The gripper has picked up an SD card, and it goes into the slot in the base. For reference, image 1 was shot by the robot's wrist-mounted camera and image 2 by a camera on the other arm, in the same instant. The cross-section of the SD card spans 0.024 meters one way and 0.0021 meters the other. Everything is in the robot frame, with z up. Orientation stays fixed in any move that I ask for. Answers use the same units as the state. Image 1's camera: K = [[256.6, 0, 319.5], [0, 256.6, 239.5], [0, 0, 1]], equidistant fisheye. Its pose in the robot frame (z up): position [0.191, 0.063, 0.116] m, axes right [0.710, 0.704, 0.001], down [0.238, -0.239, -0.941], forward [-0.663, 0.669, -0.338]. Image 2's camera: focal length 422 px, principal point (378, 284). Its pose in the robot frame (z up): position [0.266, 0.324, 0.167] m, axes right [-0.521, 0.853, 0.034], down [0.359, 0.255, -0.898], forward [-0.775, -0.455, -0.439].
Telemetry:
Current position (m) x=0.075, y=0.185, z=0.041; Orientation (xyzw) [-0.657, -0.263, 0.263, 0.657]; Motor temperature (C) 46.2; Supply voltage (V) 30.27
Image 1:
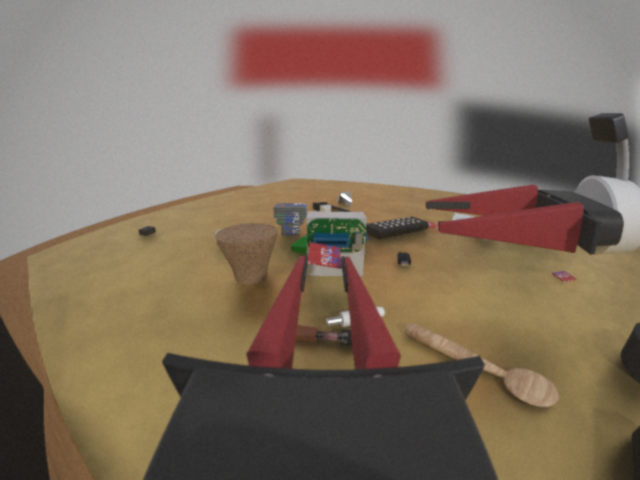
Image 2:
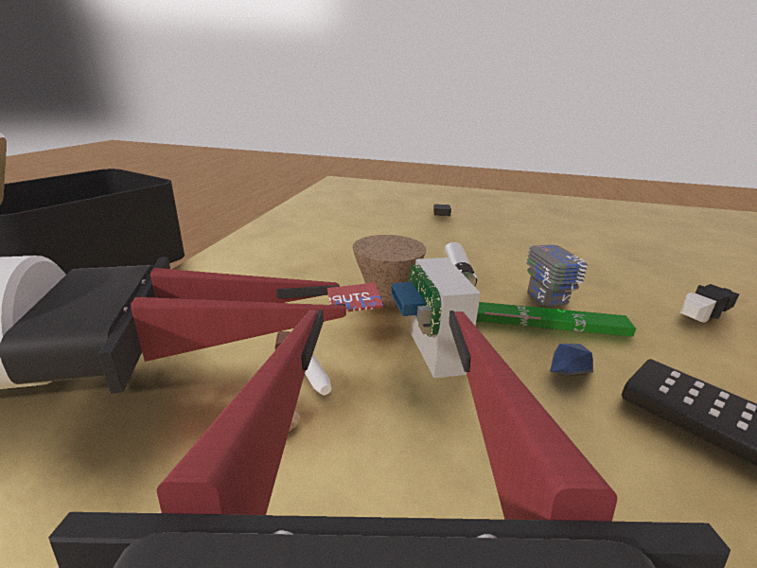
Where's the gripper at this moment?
x=0.075, y=0.185, z=0.041
